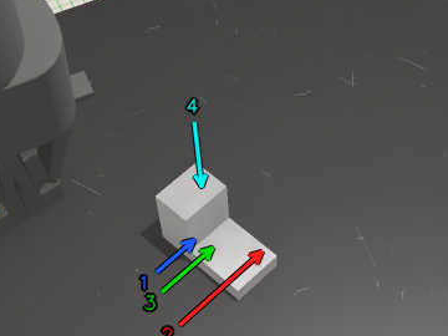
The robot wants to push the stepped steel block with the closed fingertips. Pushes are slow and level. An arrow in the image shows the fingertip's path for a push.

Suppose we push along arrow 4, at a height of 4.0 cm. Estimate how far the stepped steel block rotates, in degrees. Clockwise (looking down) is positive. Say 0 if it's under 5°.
0

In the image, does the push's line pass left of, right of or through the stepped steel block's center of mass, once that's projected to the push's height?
Through it

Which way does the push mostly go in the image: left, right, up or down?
down
